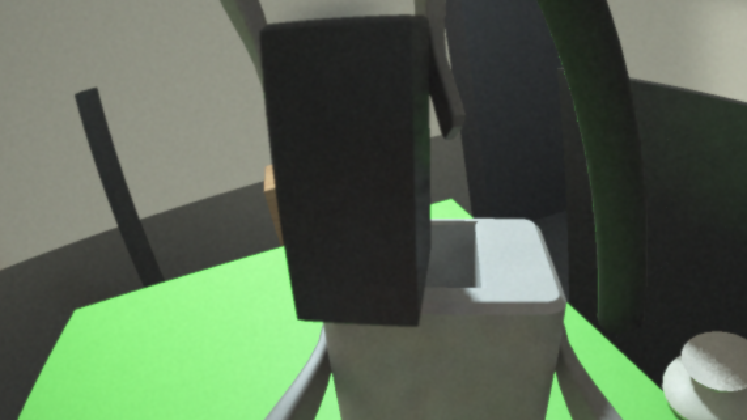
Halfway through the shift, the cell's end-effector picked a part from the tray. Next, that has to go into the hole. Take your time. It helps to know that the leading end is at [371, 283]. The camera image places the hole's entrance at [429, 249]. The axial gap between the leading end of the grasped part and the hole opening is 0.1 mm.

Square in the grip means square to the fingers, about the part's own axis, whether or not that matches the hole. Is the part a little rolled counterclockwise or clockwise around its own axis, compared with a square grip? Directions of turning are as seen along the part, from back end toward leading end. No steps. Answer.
clockwise
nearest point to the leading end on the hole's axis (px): [429, 249]
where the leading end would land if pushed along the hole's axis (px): [371, 284]
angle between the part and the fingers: 41°
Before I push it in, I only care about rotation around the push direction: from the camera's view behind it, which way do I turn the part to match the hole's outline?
Counterclockwise
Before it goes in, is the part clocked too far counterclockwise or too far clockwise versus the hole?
clockwise
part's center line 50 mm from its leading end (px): [358, 69]
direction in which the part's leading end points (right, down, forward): [0.00, 0.90, 0.44]
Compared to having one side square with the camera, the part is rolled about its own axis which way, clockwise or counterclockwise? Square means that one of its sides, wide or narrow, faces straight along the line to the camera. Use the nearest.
clockwise
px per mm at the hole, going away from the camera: 1.7
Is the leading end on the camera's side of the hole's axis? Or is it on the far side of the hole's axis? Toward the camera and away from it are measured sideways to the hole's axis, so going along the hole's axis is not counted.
camera's side
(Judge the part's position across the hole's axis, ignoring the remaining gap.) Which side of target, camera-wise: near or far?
Near.
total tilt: 0°
